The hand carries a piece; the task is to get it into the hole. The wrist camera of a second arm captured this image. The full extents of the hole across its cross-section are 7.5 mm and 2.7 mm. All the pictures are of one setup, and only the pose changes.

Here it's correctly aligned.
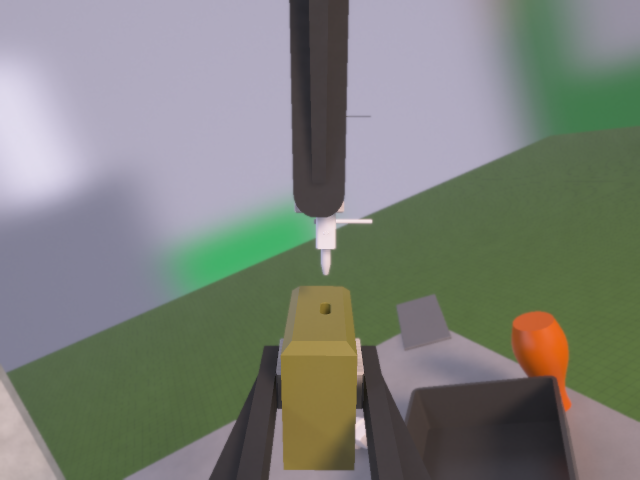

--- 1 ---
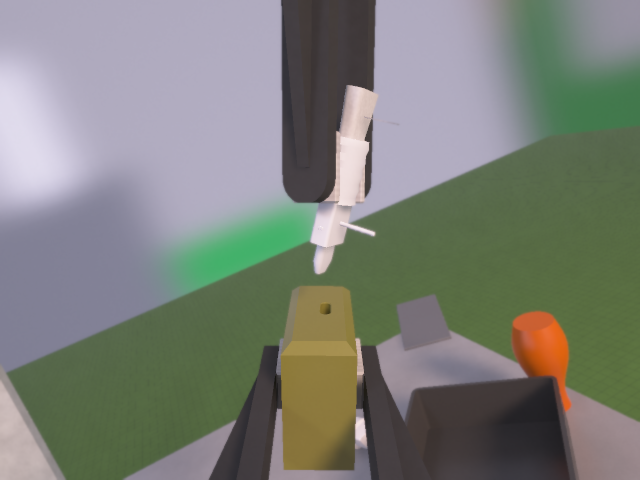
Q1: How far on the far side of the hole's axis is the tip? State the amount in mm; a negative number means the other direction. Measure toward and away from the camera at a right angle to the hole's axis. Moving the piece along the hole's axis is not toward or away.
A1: -3.4
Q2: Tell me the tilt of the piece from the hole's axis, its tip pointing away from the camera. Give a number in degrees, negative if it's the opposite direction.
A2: -3

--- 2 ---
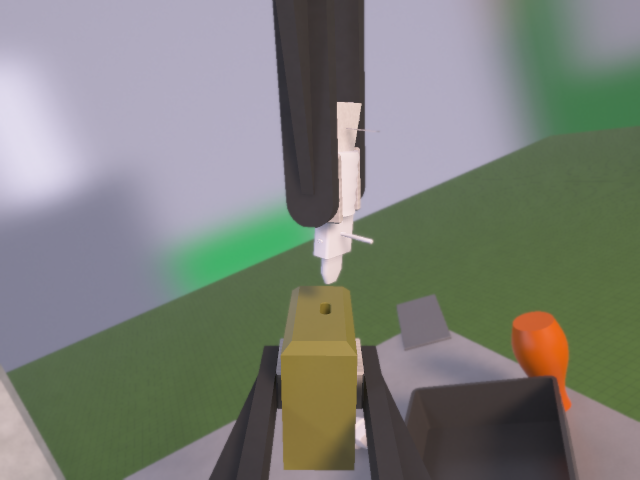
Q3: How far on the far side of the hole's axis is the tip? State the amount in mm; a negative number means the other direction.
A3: -0.2
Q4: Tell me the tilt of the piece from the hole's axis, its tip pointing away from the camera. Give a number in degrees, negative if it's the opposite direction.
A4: 0

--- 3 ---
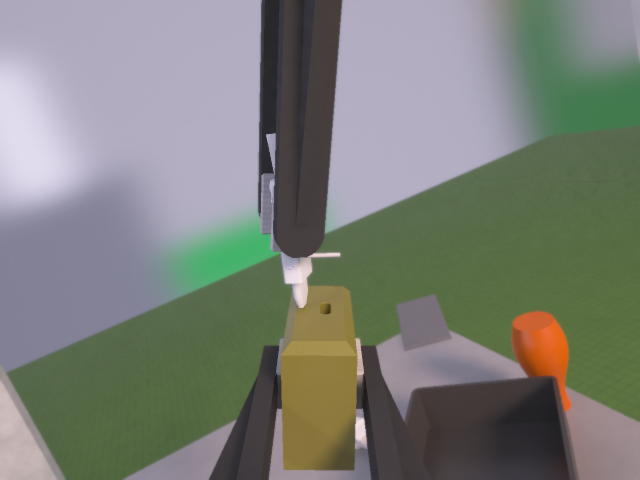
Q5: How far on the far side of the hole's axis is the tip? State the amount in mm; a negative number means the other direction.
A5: +0.4
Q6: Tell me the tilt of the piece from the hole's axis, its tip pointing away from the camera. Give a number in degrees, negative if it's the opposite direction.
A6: -3

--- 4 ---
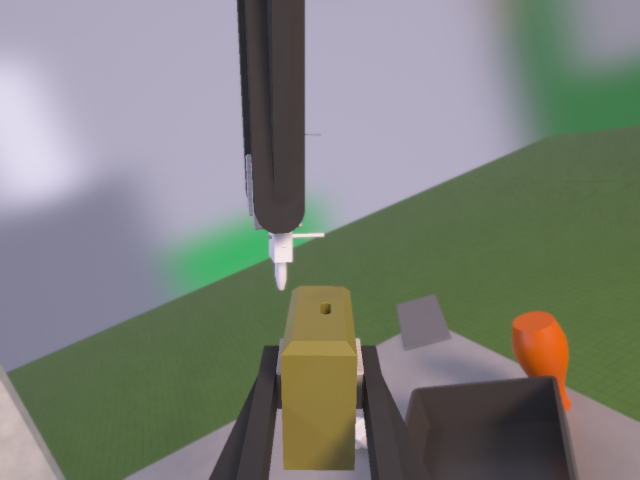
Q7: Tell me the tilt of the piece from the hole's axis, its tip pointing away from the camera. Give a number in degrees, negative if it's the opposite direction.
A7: -6

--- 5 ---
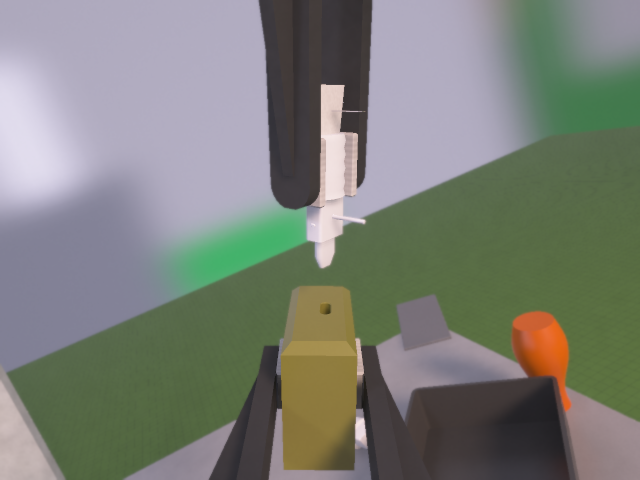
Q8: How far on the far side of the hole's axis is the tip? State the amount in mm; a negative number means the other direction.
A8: +1.6
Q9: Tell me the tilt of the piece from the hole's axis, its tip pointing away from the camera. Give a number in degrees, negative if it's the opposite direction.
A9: +1
